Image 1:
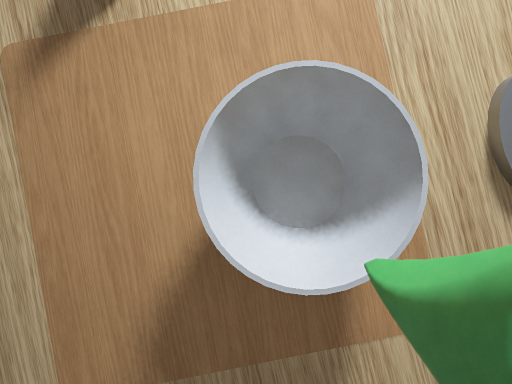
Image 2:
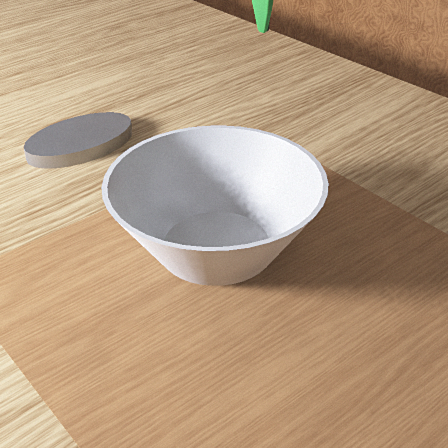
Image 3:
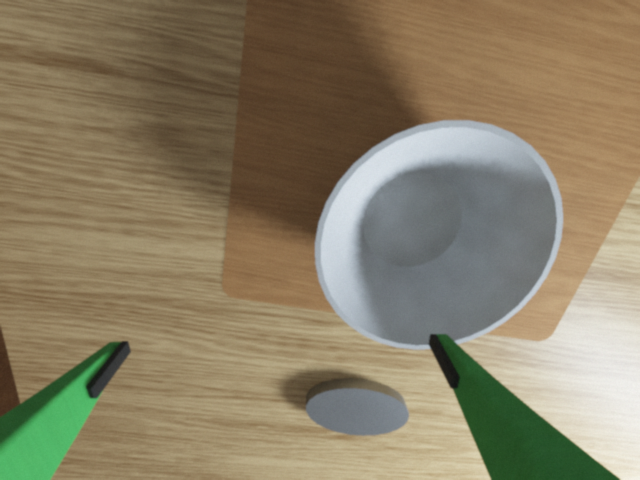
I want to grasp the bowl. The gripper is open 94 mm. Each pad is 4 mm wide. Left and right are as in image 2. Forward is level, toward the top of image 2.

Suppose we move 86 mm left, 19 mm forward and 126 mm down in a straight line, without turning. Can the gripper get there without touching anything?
No
